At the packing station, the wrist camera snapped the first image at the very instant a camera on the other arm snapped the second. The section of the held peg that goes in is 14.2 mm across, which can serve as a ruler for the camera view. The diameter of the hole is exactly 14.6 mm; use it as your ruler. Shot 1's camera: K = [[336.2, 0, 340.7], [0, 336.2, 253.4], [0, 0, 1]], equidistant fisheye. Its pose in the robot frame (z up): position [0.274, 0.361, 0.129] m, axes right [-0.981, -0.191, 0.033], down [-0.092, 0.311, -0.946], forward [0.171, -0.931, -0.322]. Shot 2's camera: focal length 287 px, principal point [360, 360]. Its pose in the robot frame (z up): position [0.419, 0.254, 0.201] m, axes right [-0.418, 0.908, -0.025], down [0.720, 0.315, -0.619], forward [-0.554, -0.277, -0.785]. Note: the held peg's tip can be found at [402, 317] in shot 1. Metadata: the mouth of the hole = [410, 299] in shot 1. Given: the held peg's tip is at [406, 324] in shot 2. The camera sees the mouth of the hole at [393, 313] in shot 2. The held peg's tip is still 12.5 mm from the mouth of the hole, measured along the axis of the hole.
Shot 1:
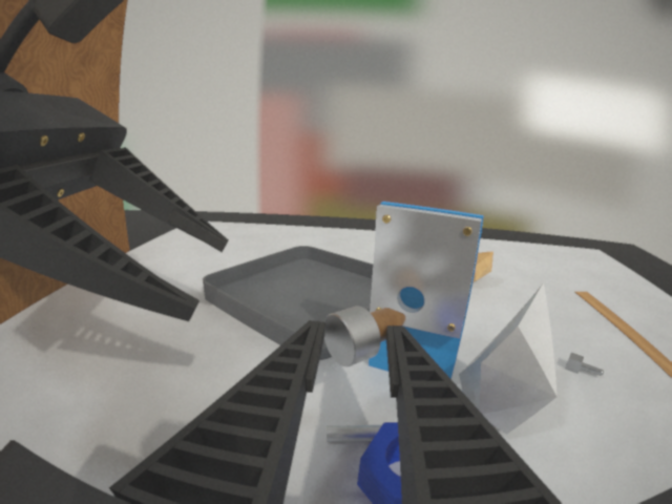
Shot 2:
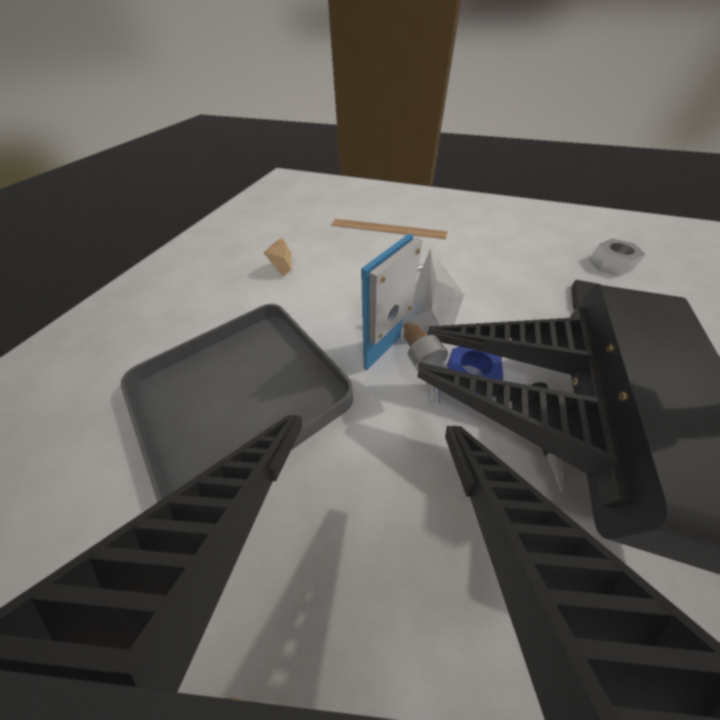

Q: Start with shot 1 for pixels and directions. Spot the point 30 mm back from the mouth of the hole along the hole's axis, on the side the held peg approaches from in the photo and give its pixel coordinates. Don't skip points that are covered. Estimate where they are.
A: [392, 327]

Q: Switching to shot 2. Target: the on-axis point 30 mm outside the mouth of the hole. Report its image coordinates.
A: [428, 331]

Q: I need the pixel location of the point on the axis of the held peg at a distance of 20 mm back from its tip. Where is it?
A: [419, 343]

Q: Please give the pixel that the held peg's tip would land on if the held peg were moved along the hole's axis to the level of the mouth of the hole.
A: [392, 317]

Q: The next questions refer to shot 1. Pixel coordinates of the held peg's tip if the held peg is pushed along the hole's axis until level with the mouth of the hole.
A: [409, 306]

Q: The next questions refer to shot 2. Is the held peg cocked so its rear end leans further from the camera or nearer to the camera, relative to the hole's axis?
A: nearer

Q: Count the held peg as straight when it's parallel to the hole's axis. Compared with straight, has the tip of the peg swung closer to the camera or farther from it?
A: farther

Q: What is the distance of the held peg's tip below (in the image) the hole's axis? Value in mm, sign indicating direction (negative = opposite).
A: 2.6

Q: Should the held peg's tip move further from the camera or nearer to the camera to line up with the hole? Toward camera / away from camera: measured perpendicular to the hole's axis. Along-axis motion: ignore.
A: nearer

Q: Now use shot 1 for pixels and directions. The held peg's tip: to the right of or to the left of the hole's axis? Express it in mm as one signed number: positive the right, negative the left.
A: -0.3

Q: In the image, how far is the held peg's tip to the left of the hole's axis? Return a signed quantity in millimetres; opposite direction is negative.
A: 0.3

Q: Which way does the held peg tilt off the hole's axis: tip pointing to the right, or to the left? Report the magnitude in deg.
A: 29.4° right
